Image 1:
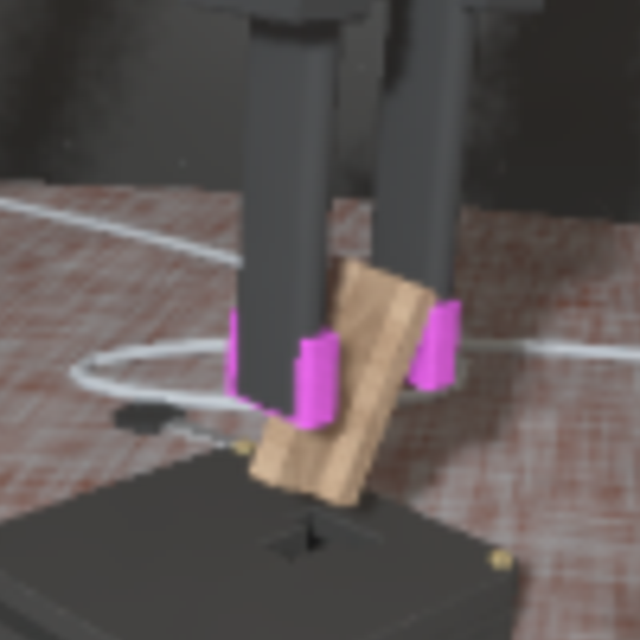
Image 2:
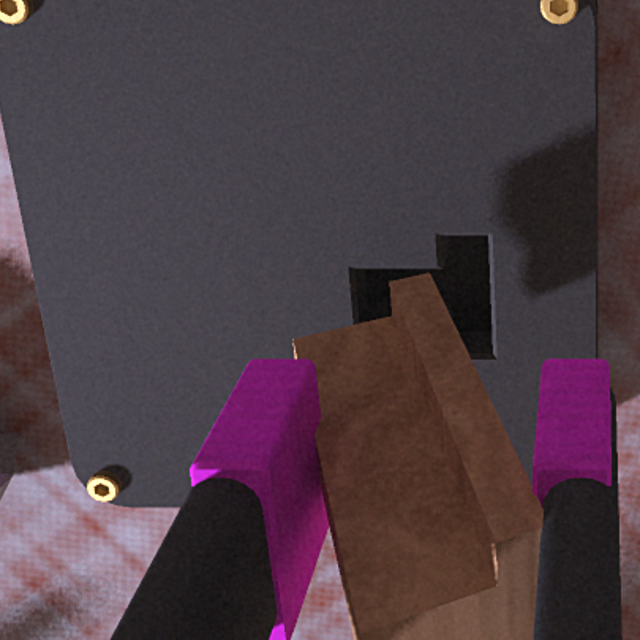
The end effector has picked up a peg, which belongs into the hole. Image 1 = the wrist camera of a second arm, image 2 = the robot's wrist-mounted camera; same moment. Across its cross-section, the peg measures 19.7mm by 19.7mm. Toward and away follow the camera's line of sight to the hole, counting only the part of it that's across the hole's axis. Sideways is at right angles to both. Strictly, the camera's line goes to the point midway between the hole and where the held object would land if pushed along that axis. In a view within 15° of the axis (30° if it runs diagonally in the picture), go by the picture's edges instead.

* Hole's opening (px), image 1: [312, 535]
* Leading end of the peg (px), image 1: [292, 484]
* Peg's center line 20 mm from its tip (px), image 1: [326, 397]
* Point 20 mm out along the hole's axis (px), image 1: [314, 451]
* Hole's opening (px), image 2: [422, 297]
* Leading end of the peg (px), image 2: [366, 345]
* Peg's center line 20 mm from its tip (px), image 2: [397, 438]
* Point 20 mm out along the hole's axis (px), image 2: [398, 375]
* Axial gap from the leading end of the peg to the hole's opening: 13.7 mm
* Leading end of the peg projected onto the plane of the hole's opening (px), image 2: [385, 295]
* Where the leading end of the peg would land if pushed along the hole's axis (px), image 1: [291, 542]

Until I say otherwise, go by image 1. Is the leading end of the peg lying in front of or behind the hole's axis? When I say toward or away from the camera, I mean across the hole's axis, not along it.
In front

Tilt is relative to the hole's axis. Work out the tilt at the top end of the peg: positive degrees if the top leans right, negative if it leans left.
+19.4°

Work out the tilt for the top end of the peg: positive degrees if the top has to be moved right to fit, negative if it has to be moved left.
-19.4°

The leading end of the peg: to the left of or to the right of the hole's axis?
Left

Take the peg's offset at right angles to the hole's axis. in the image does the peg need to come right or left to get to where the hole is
right

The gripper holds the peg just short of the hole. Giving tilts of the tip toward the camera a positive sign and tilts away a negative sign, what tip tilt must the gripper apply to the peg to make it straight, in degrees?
-14.0°

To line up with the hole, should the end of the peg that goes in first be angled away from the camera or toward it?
away
